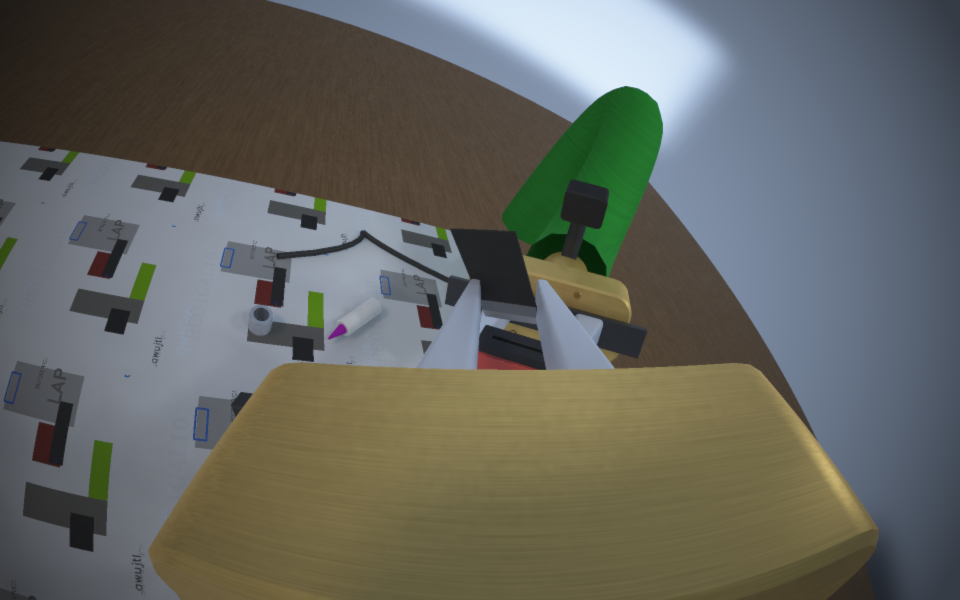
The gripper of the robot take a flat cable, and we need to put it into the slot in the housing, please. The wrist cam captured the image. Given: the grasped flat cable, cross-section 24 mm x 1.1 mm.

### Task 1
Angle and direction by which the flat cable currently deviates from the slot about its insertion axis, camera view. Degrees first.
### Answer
4° clockwise
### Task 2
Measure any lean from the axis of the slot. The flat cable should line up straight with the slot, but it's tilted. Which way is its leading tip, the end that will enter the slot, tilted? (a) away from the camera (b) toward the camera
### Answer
a
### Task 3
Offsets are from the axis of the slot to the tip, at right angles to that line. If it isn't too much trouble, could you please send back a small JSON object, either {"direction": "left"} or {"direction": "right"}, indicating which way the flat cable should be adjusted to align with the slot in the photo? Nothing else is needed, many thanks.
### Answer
{"direction": "right"}
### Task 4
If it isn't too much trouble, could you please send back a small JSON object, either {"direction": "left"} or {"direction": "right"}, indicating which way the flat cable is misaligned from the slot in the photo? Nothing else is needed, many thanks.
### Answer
{"direction": "left"}
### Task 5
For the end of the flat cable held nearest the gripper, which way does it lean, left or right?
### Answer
left
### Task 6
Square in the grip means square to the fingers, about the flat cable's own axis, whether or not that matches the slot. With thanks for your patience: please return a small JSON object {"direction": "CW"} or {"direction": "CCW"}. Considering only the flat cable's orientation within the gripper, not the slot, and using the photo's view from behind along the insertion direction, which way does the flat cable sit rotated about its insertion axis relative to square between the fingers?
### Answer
{"direction": "CW"}
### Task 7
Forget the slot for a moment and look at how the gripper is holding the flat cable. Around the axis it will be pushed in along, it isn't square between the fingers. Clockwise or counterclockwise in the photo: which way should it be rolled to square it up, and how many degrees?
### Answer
counterclockwise, 23 degrees
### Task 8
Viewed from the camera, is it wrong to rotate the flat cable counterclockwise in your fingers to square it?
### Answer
No
